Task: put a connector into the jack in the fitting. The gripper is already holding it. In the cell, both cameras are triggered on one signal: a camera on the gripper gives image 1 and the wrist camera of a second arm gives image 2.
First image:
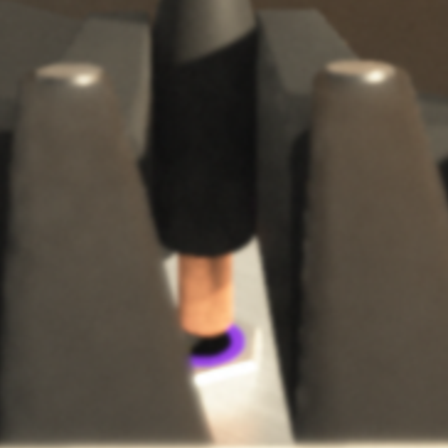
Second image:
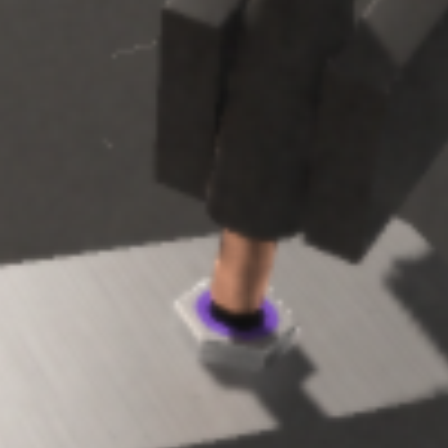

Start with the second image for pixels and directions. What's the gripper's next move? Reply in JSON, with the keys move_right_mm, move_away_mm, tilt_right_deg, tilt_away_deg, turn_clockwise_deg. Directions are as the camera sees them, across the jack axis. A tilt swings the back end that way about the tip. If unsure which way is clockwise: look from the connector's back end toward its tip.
{"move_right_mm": 0.4, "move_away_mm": 0.3, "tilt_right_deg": 0, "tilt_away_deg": 0, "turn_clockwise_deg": 0}
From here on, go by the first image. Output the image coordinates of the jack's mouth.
(202, 341)
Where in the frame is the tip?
(205, 325)
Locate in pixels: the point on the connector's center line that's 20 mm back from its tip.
(204, 148)
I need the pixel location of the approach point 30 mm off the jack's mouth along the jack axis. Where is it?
(201, 71)
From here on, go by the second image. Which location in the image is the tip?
(235, 301)
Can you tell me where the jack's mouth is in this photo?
(237, 312)
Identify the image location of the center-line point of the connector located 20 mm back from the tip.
(274, 132)
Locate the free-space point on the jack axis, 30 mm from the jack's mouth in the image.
(296, 53)
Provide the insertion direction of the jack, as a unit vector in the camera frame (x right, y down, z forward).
[-0.14, 0.82, 0.55]
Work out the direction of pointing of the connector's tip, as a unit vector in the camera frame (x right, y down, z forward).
[-0.14, 0.82, 0.55]
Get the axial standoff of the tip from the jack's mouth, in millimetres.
2
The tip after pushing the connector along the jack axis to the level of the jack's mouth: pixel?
(232, 313)
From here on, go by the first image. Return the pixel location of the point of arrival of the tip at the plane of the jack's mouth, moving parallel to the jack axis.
(205, 338)
